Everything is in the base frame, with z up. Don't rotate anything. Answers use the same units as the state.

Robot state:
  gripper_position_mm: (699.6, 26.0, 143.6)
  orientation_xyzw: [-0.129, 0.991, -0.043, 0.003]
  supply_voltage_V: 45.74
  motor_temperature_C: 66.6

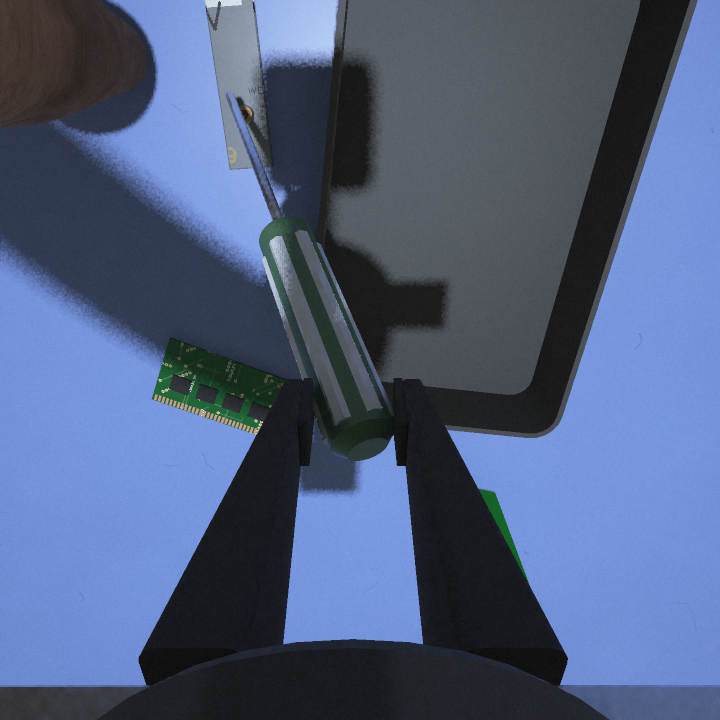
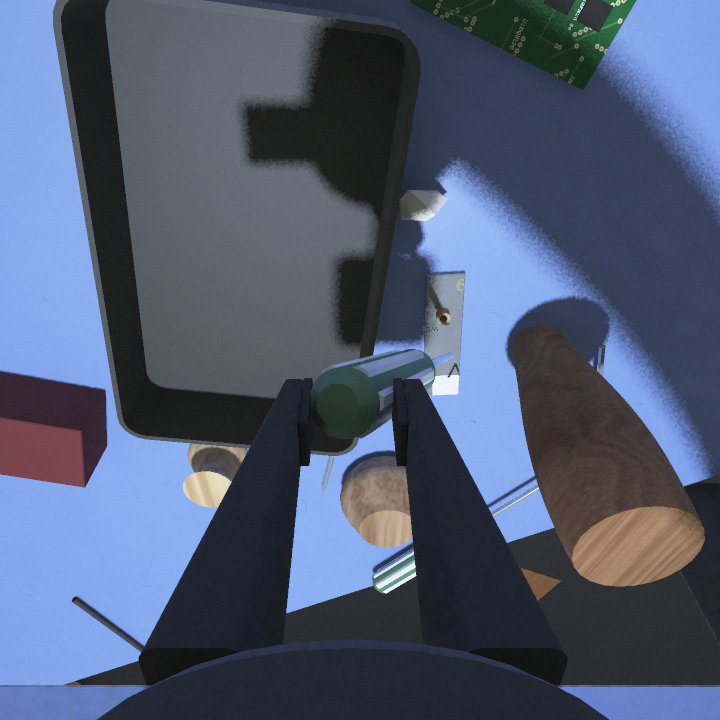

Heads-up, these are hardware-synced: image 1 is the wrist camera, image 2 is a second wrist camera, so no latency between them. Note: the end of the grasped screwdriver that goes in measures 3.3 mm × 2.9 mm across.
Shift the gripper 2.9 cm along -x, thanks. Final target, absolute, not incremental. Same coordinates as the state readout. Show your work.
Now at (699.6, 26.0, 143.6)
Move by (-29.0, 0.0, 0.0)
x: 699.6 - 29.0 = 670.6
y: 26.0 + 0.0 = 26.0
z: 143.6 + 0.0 = 143.6
Answer: (670.6, 26.0, 143.6)
